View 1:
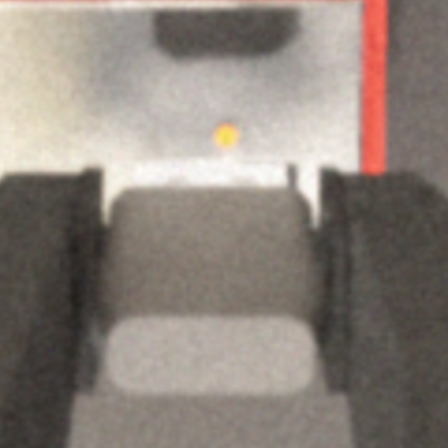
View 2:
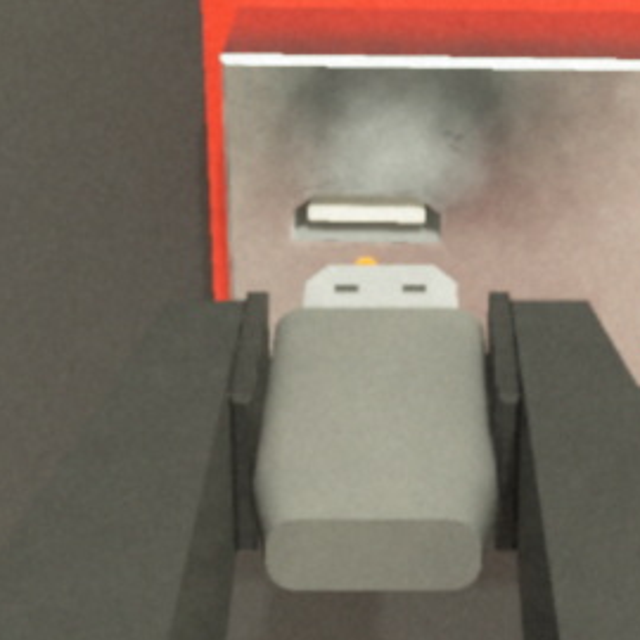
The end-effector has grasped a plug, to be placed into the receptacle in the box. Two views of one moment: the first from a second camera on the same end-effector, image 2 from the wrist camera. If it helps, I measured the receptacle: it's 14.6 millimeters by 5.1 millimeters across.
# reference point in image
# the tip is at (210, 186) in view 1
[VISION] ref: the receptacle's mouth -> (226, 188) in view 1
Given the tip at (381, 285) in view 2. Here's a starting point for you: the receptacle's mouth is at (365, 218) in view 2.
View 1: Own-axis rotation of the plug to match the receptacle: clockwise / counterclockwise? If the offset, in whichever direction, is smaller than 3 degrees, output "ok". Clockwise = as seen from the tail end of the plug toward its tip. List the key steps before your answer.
Across its tip, its midline runs from (137, 186) to (284, 186)
Matched to the receptacle, that would run from (137, 186) to (284, 186)
So it's rolled about 0°
Final answer: ok
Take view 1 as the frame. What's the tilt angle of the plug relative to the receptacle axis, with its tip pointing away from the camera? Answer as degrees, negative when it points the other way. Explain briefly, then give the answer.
If it were straight, the plug would be seen about 19° from end-on
It's seen about 20° from end-on
Its tail end leans 20 - 19 = 1° away from the camera, so its tip points towards the camera
Final answer: -1
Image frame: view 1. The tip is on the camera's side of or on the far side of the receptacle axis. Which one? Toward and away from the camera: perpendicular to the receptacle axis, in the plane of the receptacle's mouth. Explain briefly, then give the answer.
View 1: tip at (210, 186), receptacle at (226, 188)
View 2: tip at (381, 285), receptacle at (365, 218)
Let g be the gap along the axis, d the offset away from view 1's camera, and s the offset to the right in view 1
s ≈ -1.5 mm
In view 1 it looks -0.4 mm out along the axis: 0.32 g + 0.95 d + 0.01 s = -0.4
In view 2 it looks 5.9 mm out along the axis: 0.52 g - 0.84 d + 0.19 s = 5.9
Solving: g = 7.3 mm, d = -2.9 mm
Final answer: Camera's side
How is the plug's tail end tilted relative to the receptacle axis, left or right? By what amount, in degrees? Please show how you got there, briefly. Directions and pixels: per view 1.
Tip at (210, 186)
30 mm back along its center line: (210, 320)
If it were straight, that would be at (223, 309)
The difference has a component of 14.1 px left
At about 12.79 px/mm, that's 14.1 / 12.79 = 1.1 mm
Its tail end leans asin(1.1 / 30) = 2° that way, so its tip points right
Final answer: Left, 2 degrees
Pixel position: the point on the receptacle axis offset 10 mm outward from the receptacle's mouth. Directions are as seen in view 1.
(231, 222)
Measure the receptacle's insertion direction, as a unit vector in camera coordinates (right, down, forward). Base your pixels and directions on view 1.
[-0.03, -0.14, 0.99]
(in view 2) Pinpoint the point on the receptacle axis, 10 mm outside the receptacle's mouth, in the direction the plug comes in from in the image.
(359, 276)
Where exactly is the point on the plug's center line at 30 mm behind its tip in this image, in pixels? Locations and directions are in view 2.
(375, 498)
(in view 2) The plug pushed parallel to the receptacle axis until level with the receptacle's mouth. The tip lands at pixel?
(384, 243)
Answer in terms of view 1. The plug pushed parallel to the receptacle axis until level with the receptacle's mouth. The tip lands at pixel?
(208, 162)
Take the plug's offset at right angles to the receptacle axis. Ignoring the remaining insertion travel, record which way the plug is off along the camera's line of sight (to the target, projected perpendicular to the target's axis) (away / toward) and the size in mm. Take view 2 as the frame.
Away, 2.5 mm
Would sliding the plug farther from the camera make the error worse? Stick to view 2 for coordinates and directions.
Yes
